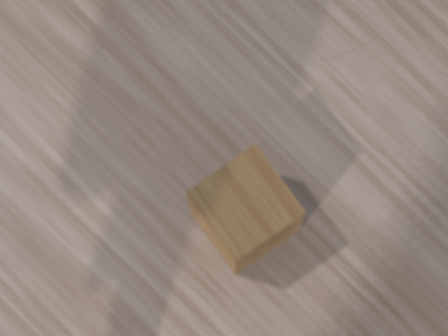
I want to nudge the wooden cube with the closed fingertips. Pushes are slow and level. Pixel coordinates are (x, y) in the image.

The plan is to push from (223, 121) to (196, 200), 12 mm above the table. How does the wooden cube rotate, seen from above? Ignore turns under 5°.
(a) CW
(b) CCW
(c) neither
b
